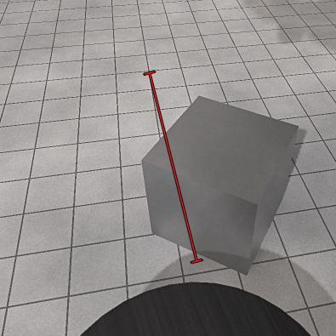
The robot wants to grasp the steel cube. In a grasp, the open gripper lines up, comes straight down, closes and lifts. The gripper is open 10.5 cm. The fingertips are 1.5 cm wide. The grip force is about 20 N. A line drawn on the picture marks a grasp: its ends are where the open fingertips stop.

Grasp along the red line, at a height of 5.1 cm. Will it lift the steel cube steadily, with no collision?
No.
